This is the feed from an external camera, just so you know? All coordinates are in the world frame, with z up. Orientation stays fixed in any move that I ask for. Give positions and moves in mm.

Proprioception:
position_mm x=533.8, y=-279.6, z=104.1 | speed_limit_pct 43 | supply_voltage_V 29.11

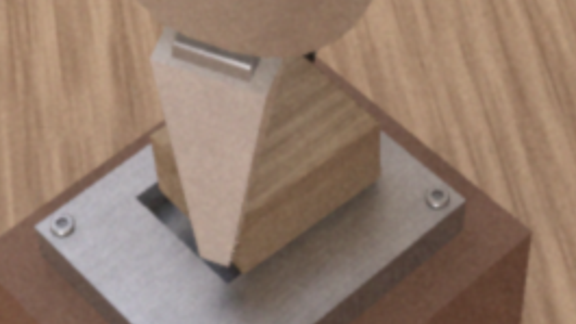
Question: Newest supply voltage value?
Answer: 29.11 V

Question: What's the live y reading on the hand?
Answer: -279.6

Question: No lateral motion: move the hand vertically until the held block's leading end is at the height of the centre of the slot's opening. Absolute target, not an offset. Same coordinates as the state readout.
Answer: x=533.8, y=-279.6, z=103.4
